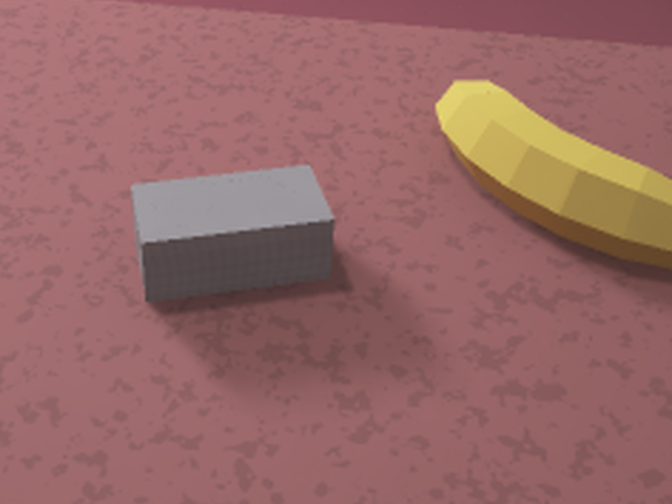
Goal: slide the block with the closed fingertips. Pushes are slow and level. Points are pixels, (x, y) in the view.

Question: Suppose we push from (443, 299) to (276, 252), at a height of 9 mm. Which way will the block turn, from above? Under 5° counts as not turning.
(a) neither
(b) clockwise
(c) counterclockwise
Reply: c
